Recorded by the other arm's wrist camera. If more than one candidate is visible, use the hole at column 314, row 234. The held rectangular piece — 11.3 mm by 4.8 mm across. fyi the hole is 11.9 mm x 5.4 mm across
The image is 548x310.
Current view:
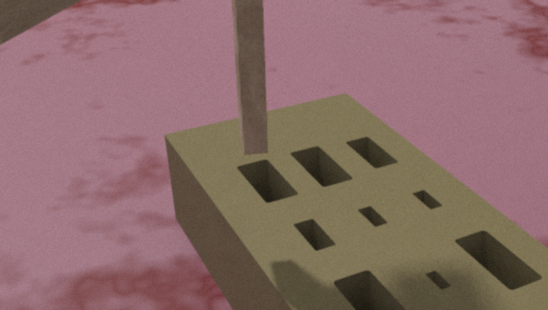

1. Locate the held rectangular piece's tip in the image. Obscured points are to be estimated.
[253, 141]

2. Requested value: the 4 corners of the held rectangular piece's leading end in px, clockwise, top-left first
[239, 130], [261, 128], [268, 153], [244, 155]

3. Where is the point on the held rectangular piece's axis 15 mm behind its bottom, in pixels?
[250, 71]

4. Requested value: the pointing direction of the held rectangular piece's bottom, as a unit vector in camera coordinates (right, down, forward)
[0.00, 0.83, 0.55]

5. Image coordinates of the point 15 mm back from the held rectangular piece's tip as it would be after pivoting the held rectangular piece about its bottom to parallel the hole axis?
[249, 72]

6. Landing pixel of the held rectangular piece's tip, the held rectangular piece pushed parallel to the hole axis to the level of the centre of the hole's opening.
[259, 254]

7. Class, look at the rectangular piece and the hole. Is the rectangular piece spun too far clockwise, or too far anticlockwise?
clockwise

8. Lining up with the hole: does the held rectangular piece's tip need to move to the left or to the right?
right

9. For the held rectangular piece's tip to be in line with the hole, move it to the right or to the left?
right

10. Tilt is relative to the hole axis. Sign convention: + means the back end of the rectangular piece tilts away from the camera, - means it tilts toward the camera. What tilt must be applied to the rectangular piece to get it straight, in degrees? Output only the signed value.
-1.6

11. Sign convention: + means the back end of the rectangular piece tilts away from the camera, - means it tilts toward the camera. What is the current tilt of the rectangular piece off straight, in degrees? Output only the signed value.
+1.6

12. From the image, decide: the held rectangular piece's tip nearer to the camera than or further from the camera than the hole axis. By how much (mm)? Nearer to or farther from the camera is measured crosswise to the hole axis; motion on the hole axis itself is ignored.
7.1 mm nearer

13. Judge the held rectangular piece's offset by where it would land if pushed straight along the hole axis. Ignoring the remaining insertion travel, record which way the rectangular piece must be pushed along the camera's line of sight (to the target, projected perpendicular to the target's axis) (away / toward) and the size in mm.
Away, 7.1 mm
